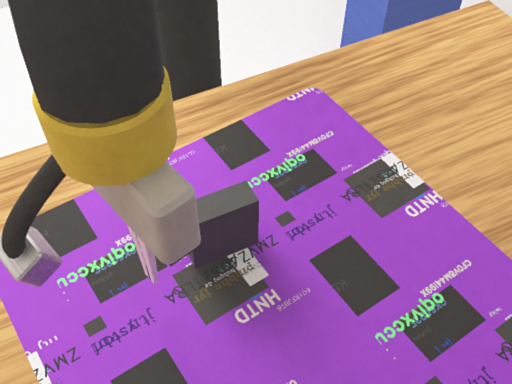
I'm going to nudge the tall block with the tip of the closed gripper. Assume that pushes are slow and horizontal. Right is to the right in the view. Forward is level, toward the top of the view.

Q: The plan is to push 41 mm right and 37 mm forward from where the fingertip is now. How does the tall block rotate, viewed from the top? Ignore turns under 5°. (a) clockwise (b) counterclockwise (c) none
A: c

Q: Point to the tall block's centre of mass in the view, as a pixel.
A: [220, 225]
